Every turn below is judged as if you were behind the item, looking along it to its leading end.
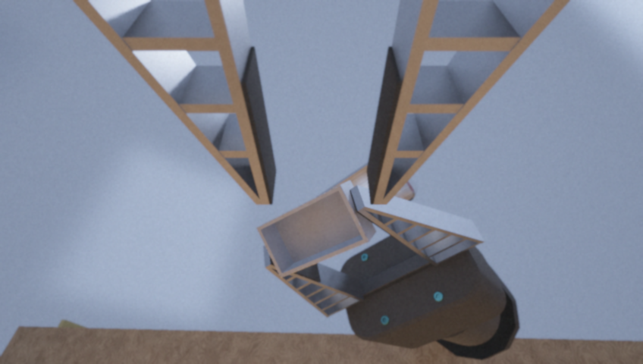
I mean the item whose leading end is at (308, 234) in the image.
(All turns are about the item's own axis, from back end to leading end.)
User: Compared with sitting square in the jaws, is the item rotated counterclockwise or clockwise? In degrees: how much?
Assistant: 6° counterclockwise

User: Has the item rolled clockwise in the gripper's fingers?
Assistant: No
